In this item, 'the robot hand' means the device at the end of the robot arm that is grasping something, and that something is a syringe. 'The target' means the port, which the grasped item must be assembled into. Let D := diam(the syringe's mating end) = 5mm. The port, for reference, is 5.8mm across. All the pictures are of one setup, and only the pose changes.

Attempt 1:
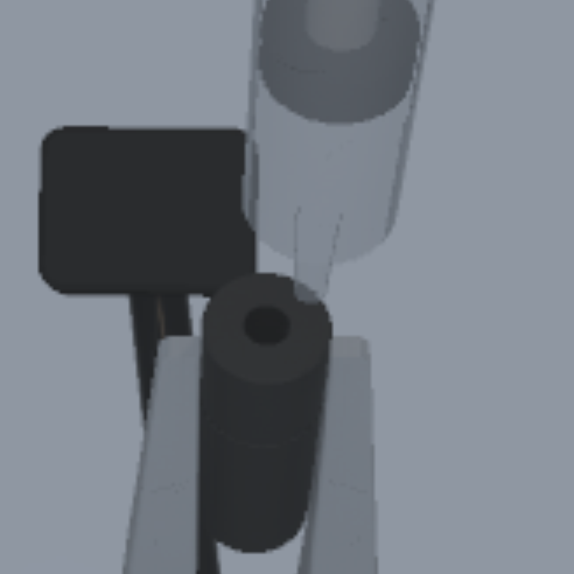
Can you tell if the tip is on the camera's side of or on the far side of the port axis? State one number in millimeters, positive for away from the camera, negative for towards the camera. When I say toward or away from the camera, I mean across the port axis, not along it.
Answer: 1.4
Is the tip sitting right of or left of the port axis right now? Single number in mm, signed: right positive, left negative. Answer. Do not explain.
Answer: 4.8
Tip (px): (310, 289)

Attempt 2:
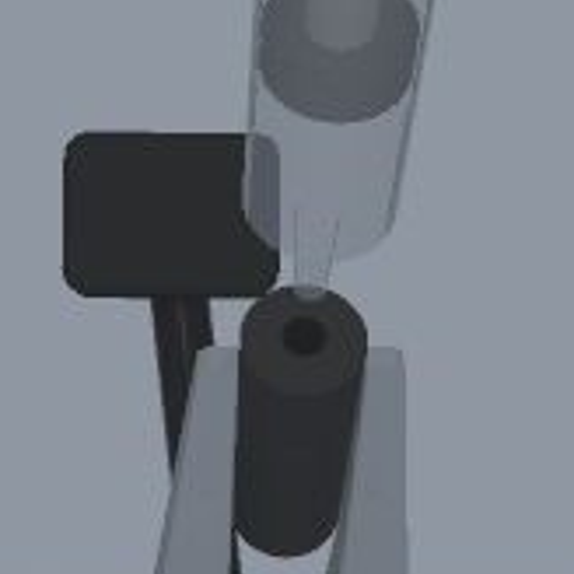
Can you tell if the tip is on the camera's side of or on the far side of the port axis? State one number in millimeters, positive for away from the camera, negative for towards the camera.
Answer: 0.0
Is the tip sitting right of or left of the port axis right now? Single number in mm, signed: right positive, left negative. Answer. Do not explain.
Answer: 0.0
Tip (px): (309, 286)

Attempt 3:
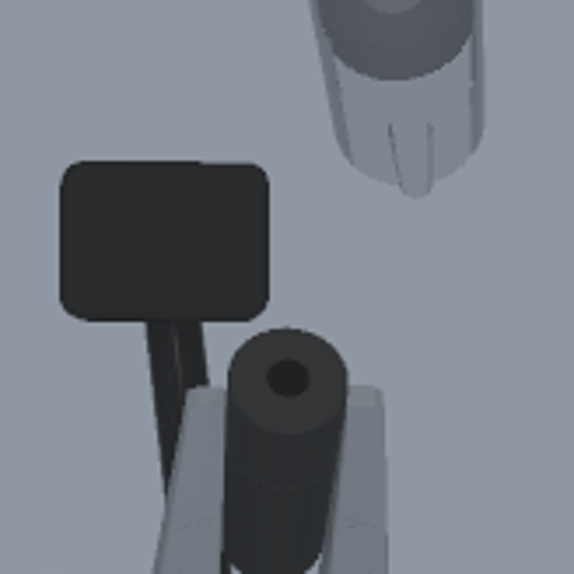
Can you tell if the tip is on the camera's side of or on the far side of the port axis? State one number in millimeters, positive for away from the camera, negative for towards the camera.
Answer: 14.4
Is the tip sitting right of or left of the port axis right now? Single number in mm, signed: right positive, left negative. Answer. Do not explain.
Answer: 12.4
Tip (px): (415, 184)

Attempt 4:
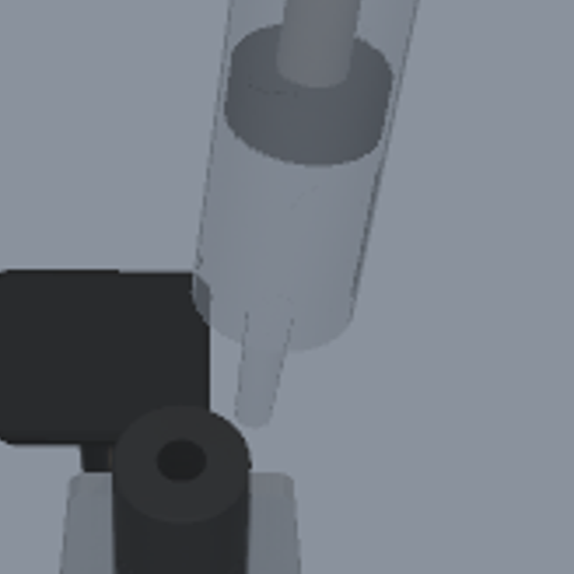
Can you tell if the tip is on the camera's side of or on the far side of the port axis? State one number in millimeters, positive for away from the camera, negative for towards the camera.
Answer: 1.0
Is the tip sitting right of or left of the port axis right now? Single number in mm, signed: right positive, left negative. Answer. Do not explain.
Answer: 7.9
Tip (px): (252, 415)

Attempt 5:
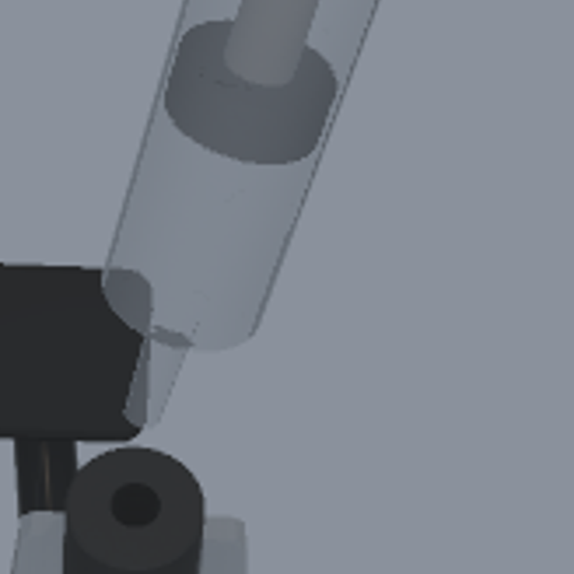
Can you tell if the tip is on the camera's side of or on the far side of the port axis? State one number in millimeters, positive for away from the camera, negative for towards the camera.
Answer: 3.9
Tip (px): (142, 415)

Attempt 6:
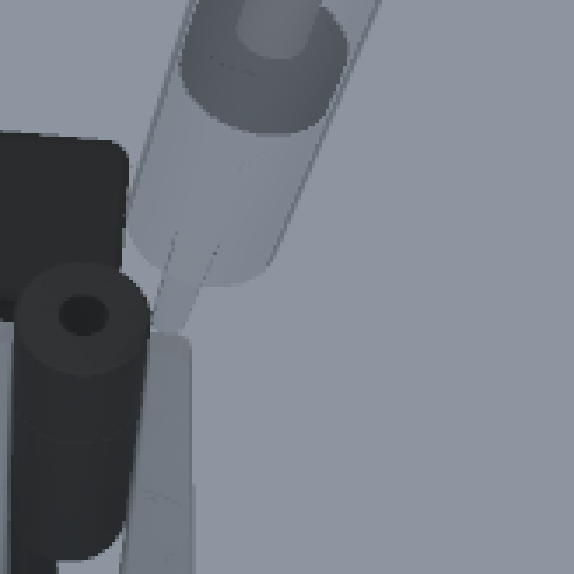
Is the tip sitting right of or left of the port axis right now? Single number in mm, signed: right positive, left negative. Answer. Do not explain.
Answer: 9.9
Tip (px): (167, 321)

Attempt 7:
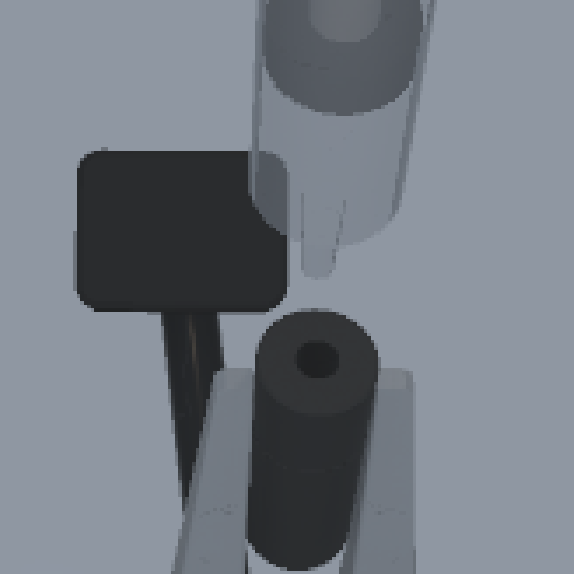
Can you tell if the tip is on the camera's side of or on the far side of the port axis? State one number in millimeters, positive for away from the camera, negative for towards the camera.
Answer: 0.9
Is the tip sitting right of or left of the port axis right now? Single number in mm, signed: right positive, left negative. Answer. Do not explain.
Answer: -1.5
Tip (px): (317, 265)

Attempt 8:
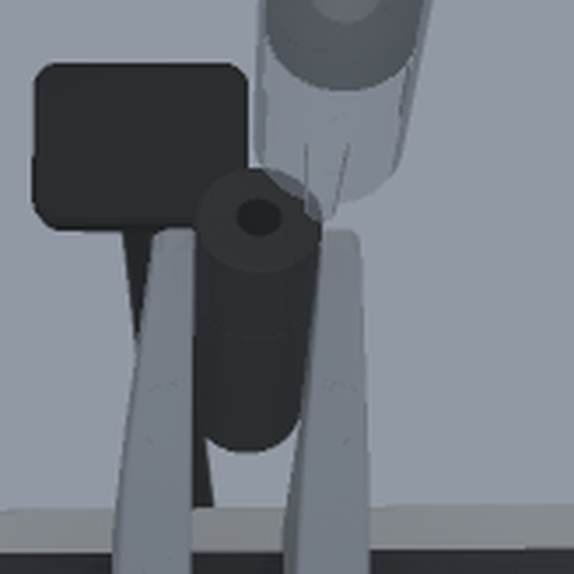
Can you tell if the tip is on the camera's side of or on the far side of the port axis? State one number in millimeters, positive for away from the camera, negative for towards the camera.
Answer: 0.0
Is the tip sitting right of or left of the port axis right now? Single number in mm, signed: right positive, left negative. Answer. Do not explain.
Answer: 7.5
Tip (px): (320, 207)
